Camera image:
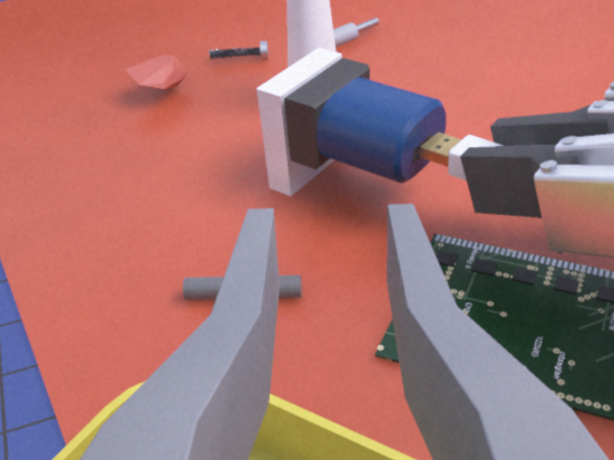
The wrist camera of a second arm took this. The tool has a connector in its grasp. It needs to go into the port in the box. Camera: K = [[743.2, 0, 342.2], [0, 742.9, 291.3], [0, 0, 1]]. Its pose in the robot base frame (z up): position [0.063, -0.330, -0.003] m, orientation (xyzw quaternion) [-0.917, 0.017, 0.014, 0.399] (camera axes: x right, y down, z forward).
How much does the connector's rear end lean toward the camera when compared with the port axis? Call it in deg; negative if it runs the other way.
+3
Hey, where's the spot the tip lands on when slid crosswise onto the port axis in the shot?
(429, 151)
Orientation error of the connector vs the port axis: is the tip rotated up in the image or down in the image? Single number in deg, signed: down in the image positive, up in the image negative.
-1
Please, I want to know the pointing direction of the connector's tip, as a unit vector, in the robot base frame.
[-0.78, 0.62, -0.02]
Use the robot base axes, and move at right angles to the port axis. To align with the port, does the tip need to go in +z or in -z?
-z
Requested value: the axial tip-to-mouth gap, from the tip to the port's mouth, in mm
2.9
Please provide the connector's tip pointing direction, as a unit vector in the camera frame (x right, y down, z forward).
[-0.79, -0.38, 0.47]
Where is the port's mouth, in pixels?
(422, 149)
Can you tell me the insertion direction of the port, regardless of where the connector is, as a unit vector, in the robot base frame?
[-0.81, 0.58, 0.00]
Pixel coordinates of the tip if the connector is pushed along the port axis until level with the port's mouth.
(421, 142)
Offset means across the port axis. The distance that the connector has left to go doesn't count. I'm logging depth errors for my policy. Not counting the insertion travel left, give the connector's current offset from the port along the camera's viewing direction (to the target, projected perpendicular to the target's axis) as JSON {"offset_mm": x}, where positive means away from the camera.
{"offset_mm": -2.3}
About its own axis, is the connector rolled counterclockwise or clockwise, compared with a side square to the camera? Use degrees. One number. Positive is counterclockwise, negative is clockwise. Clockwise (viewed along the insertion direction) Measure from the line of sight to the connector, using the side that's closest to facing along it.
+36
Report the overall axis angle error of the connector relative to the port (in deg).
3
